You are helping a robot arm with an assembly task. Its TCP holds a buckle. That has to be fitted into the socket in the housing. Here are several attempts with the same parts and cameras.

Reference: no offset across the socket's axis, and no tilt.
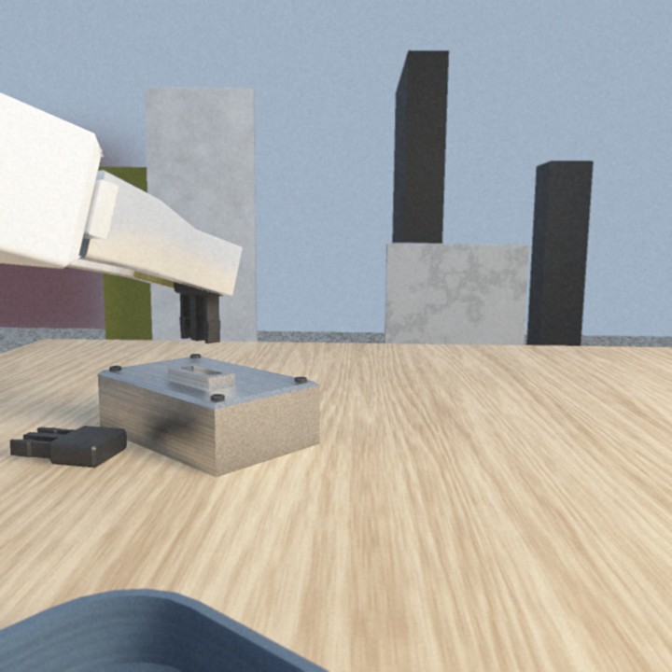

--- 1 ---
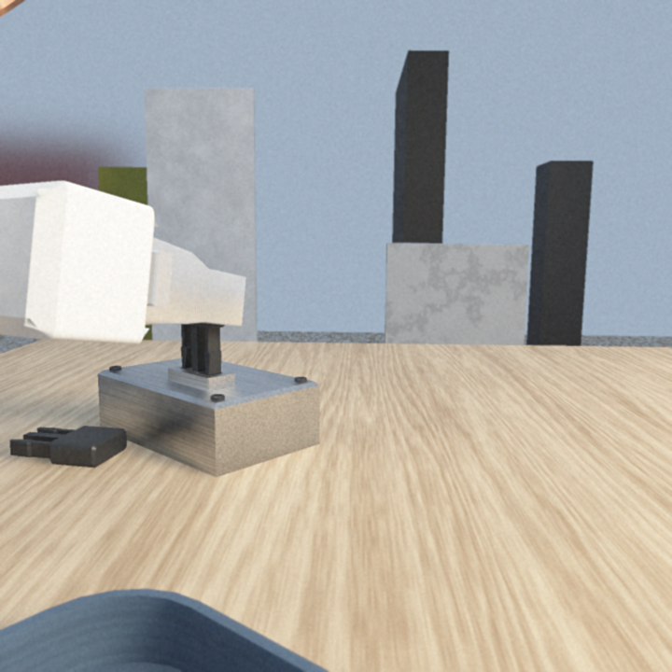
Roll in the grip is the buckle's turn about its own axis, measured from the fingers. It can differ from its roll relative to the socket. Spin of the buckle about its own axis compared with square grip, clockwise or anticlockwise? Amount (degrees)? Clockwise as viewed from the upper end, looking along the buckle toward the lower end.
11 deg clockwise

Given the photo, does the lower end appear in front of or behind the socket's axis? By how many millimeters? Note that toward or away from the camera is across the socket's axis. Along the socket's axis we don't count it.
0.3 mm in front

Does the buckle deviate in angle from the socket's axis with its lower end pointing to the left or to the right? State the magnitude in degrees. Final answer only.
0 deg

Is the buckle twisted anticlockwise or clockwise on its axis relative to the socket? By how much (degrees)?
0 deg

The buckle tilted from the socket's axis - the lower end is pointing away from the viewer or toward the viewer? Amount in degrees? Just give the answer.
0 deg

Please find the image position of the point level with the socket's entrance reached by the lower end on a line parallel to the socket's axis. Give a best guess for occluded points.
(201, 370)

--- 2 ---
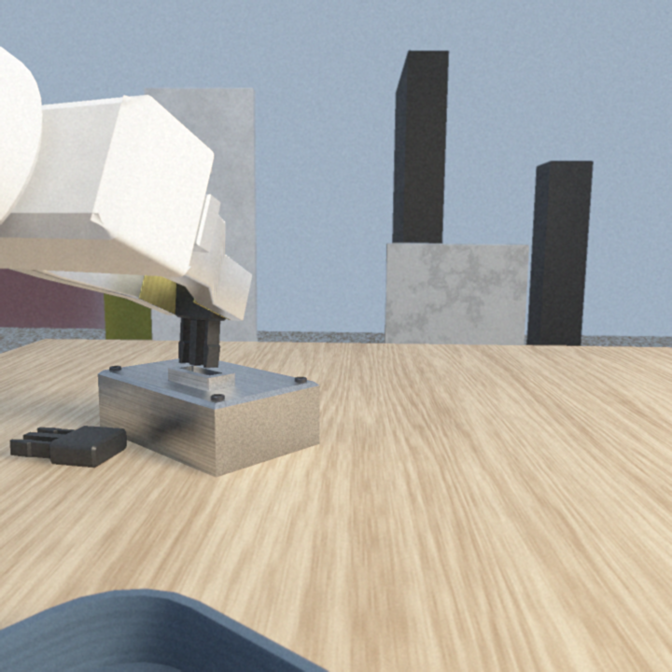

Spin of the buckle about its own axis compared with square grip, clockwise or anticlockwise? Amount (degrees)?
16 deg clockwise

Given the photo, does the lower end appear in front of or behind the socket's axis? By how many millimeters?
2.3 mm in front

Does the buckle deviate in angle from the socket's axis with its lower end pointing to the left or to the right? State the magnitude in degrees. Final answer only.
4 deg left

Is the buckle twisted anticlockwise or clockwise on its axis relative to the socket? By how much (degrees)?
1 deg anticlockwise

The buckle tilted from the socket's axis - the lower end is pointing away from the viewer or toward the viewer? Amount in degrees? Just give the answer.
5 deg toward

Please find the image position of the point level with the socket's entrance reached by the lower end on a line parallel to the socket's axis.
(198, 371)

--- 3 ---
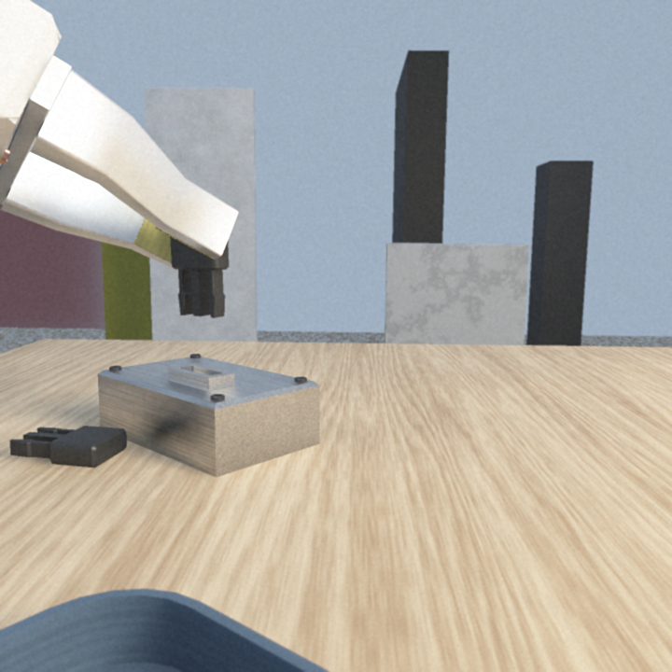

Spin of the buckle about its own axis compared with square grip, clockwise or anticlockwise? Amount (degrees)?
23 deg anticlockwise

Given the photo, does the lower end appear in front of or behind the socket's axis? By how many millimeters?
1.6 mm in front

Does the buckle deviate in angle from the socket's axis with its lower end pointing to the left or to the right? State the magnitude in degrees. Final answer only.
1 deg right

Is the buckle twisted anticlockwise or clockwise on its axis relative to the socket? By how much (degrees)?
11 deg anticlockwise

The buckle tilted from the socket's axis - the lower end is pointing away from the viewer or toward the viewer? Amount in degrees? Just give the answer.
0 deg

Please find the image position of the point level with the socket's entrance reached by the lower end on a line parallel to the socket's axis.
(203, 371)

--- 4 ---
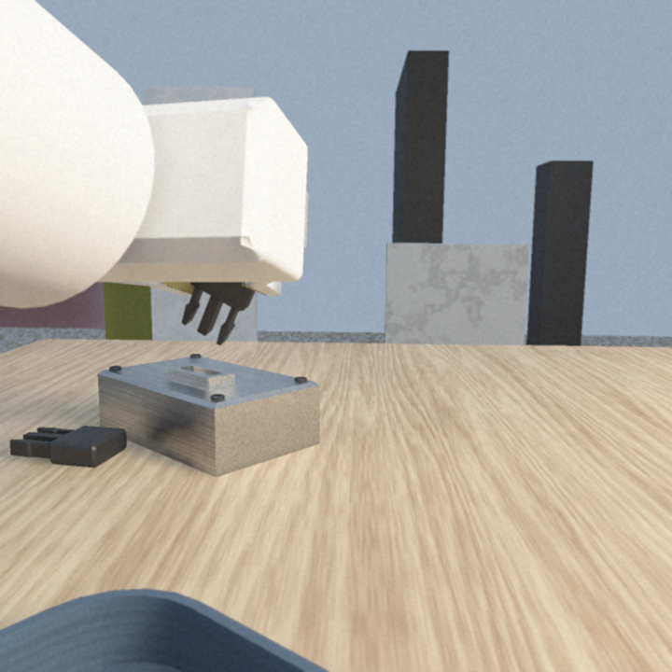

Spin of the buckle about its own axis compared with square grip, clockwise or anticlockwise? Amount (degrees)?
5 deg clockwise

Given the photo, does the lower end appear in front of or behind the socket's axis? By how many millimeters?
1.0 mm behind

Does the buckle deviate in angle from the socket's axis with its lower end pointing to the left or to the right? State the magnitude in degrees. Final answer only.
19 deg left

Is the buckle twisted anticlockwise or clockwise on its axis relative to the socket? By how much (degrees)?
30 deg anticlockwise

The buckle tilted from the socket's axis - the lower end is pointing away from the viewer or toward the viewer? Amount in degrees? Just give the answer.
27 deg away

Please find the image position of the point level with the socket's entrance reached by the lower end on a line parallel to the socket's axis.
(204, 369)

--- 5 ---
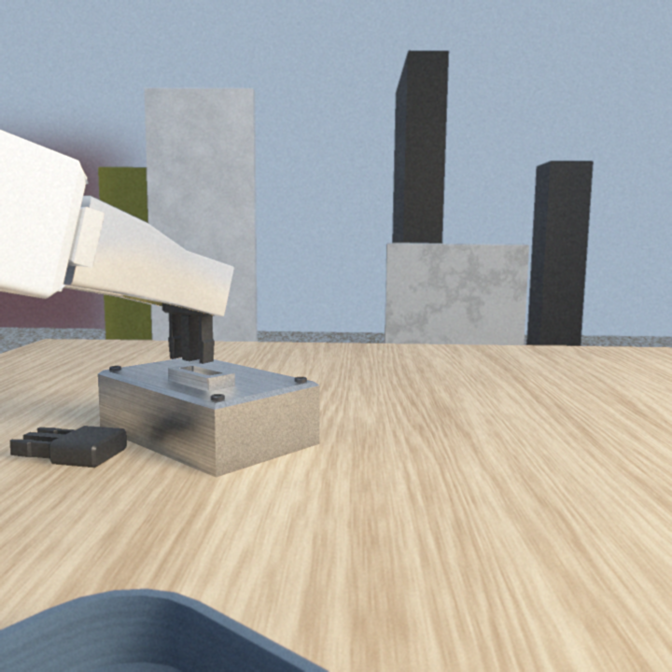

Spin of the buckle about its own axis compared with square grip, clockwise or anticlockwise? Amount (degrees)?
10 deg anticlockwise

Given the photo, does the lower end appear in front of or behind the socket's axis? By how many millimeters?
3.5 mm in front

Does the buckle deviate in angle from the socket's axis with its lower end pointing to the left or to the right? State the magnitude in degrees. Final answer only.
0 deg

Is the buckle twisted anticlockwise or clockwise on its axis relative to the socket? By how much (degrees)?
10 deg anticlockwise

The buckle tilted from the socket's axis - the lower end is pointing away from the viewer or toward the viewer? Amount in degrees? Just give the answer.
0 deg

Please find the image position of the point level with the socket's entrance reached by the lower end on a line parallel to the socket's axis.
(191, 372)

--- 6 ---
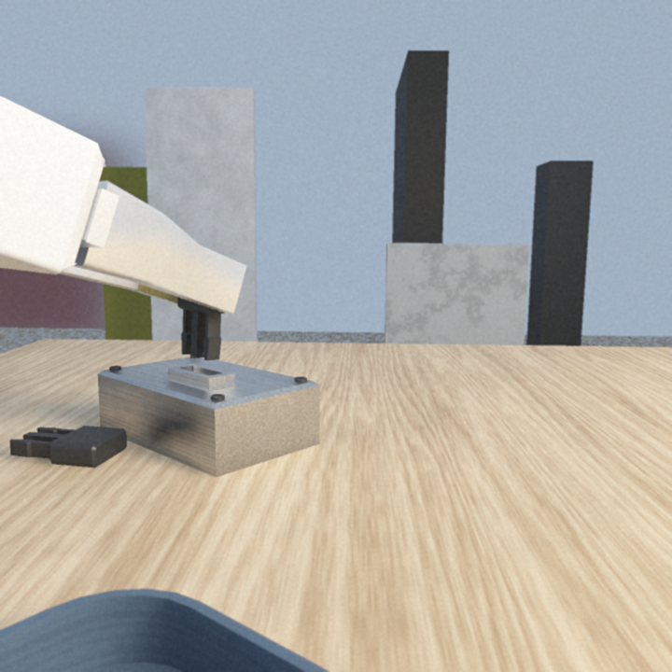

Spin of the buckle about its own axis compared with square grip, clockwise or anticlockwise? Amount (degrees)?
0 deg

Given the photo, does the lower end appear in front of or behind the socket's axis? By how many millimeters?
2.0 mm in front

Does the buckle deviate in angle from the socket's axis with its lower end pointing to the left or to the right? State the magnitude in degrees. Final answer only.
3 deg left

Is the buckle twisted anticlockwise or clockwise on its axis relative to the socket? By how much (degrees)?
2 deg clockwise

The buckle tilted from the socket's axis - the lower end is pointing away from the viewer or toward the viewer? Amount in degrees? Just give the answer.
2 deg toward

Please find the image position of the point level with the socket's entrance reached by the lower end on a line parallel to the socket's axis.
(200, 371)

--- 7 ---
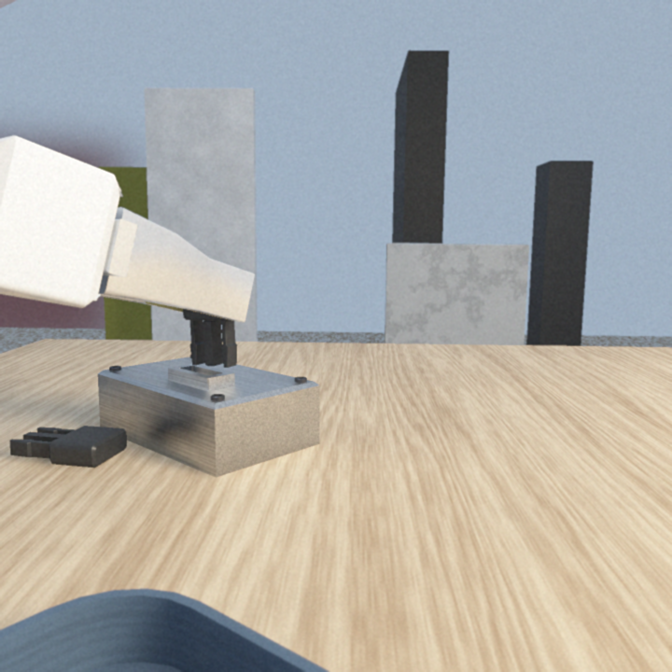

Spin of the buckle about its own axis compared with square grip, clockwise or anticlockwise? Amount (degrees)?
13 deg anticlockwise

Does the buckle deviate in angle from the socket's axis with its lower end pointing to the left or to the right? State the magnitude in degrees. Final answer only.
2 deg right

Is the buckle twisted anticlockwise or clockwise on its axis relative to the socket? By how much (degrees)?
13 deg anticlockwise

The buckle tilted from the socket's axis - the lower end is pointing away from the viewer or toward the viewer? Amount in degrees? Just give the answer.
2 deg toward

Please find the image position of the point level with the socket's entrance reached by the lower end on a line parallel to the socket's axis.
(214, 370)
